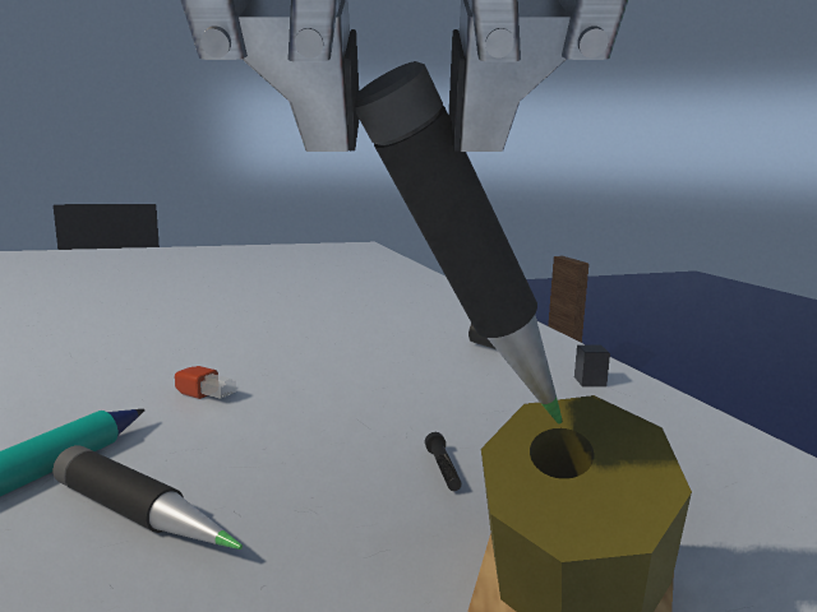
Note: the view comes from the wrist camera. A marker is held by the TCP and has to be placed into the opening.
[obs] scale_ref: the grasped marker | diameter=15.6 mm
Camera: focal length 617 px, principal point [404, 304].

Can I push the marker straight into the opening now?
No. Tilt the marker's rear end 19.3° right, pivoting on its leading end. Move the marker 0.48 cm closer to the camera. Then slide it straight in.
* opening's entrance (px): [561, 452]
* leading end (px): [559, 421]
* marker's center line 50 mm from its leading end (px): [483, 272]
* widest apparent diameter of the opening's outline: 65 px
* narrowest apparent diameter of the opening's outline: 50 px
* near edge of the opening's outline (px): [561, 478]
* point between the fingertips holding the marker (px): [404, 132]
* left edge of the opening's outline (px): [529, 450]
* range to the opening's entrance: 17.1 cm
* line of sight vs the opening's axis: 37.9°
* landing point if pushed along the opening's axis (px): [559, 437]
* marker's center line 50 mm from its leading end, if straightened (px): [560, 265]
